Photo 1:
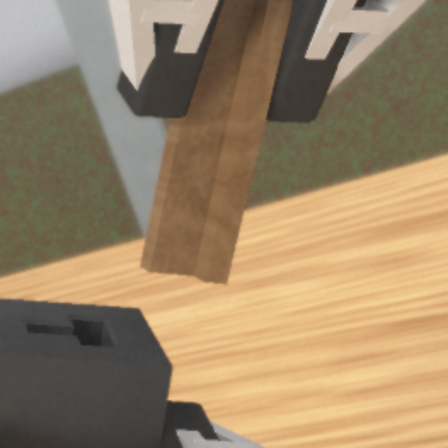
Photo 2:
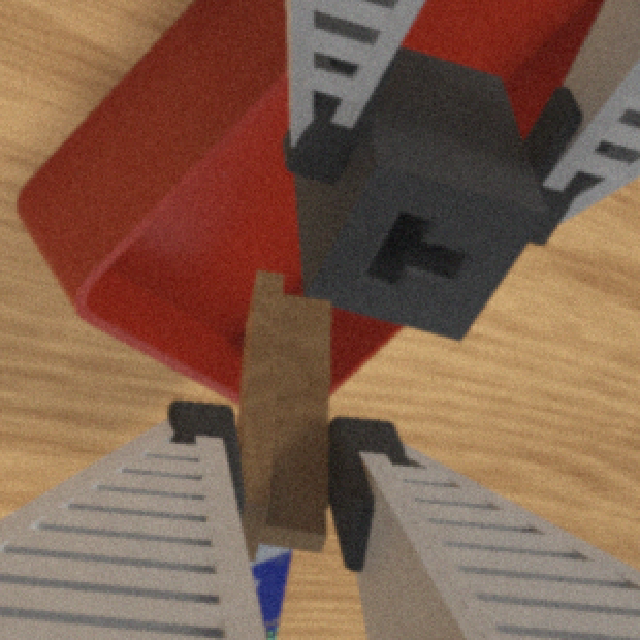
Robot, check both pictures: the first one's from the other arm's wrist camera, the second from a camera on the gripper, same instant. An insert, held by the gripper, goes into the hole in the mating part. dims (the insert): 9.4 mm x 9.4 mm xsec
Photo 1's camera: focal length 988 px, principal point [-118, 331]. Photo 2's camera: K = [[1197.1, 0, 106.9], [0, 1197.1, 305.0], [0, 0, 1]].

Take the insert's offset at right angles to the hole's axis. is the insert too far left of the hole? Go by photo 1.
no
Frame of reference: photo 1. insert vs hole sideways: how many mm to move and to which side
12.6 mm, left
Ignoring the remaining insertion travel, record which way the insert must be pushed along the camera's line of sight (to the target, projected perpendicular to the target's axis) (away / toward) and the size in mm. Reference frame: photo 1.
Toward, 10.4 mm
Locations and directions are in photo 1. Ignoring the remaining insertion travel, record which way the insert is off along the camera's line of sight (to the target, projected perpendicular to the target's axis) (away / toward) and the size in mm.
Away, 10.4 mm
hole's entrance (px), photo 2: [421, 257]
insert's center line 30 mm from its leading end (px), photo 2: [279, 498]
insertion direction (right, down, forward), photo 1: [-0.05, 0.94, 0.34]
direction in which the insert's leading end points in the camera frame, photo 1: [-0.12, 0.95, 0.30]
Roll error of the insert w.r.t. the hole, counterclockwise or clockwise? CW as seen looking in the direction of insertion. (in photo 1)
counterclockwise
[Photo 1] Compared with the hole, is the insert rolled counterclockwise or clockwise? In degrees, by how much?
counterclockwise, 13°
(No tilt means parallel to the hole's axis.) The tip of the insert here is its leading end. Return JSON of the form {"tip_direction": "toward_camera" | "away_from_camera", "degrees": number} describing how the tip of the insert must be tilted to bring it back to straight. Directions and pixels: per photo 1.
{"tip_direction": "away_from_camera", "degrees": 3}
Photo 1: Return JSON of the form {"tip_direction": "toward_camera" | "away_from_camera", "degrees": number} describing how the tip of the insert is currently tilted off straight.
{"tip_direction": "toward_camera", "degrees": 3}
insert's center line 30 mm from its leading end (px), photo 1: [228, 37]
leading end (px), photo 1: [177, 272]
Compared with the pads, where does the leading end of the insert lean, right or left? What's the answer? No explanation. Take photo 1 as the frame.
left
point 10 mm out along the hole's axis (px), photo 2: [432, 311]
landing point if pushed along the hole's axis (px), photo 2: [287, 272]
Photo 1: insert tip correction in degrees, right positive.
3
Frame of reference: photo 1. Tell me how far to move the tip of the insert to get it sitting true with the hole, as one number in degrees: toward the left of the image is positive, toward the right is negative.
-3°
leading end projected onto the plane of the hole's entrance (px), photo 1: [170, 317]
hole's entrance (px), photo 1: [68, 328]
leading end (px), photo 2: [290, 305]
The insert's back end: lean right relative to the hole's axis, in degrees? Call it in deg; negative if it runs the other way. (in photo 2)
-5
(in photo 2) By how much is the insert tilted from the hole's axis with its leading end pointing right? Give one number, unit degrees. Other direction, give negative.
+5
